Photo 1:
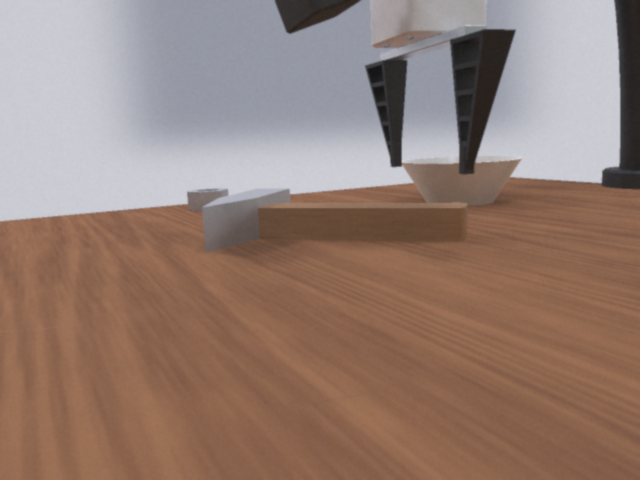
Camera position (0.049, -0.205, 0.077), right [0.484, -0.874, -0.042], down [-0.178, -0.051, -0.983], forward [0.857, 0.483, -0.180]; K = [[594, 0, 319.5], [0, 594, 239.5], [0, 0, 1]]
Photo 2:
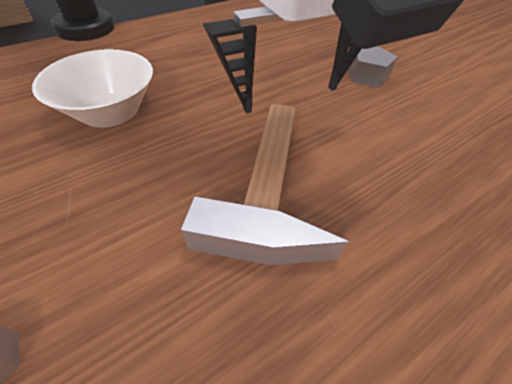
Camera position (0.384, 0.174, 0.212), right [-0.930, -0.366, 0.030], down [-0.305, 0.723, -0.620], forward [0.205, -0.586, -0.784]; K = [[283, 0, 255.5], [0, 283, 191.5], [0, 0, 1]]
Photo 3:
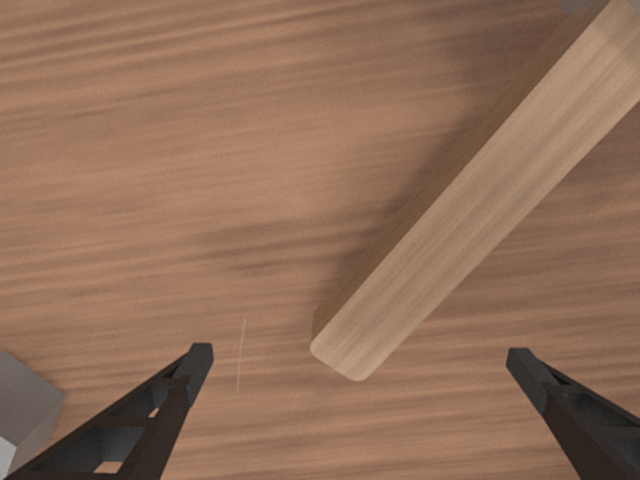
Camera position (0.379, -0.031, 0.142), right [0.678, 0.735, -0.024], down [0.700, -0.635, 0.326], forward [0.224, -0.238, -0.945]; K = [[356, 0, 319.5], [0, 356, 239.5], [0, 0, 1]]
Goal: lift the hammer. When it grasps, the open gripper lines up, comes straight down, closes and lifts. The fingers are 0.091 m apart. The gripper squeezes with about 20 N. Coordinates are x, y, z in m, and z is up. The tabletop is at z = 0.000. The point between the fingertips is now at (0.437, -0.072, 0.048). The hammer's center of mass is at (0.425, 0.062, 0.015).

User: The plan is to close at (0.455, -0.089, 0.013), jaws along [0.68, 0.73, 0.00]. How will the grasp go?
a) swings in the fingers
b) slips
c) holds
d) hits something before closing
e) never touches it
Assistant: b
